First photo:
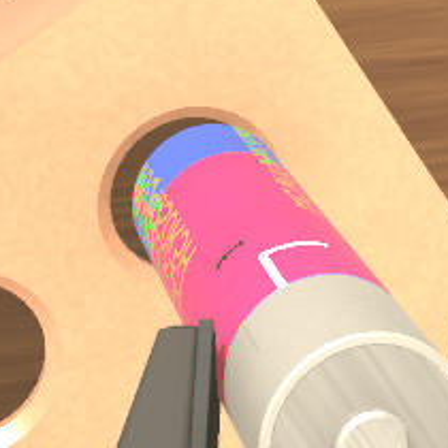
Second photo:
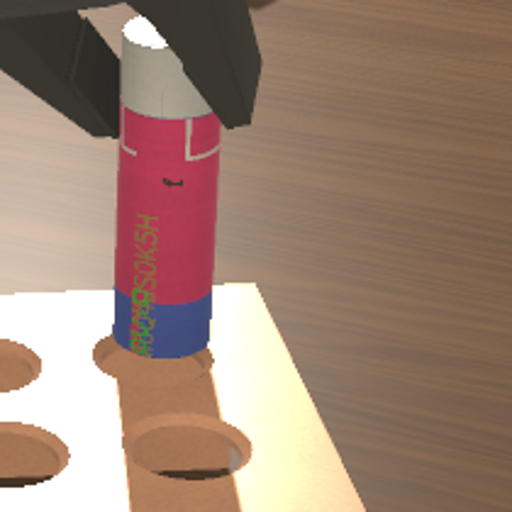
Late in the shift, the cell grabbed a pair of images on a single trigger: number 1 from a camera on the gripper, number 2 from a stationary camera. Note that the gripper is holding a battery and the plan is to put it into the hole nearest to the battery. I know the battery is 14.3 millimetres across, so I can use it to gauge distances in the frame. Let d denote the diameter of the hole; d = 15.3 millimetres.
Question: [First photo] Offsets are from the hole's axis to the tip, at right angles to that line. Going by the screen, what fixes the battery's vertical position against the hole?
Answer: Bring it lower
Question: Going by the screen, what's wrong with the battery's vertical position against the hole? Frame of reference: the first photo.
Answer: It's high
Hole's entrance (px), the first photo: x=193, y=200
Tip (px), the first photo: x=208, y=198
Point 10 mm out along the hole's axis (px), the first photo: x=215, y=235
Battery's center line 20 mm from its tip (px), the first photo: x=259, y=275
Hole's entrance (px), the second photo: x=152, y=356
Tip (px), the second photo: x=161, y=337
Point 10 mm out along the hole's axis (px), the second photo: x=154, y=298
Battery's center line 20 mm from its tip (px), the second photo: x=166, y=218
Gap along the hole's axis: 3.1 mm
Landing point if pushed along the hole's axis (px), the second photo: x=160, y=354
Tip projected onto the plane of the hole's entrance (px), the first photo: x=201, y=187
